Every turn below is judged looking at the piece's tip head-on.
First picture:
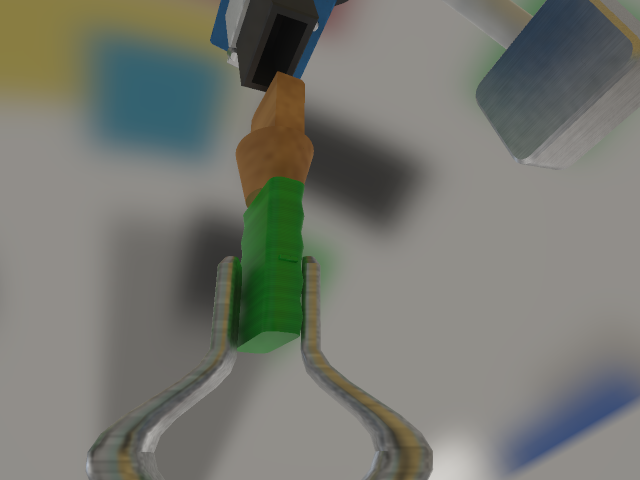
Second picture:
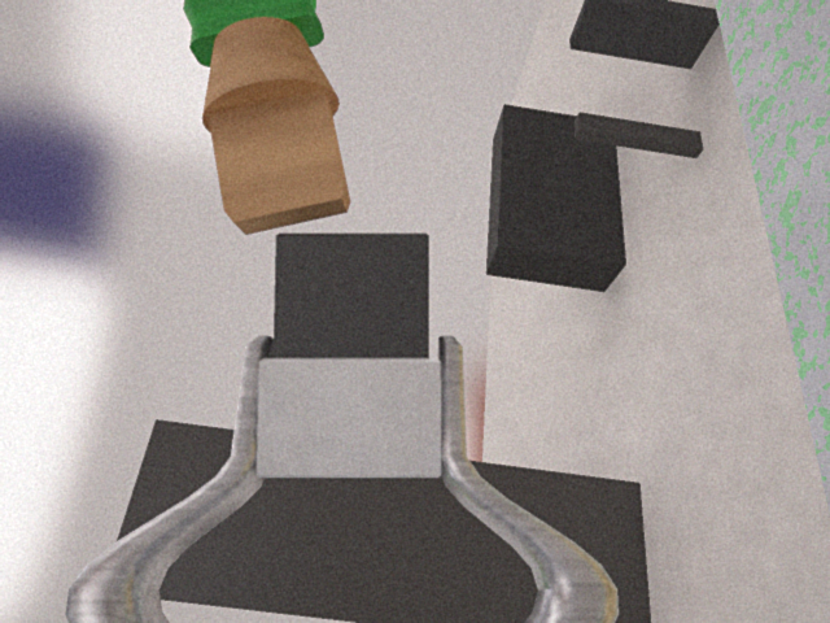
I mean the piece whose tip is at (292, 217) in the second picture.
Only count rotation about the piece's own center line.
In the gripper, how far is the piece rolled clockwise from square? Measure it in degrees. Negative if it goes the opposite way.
-26

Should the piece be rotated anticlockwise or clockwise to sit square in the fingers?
Clockwise
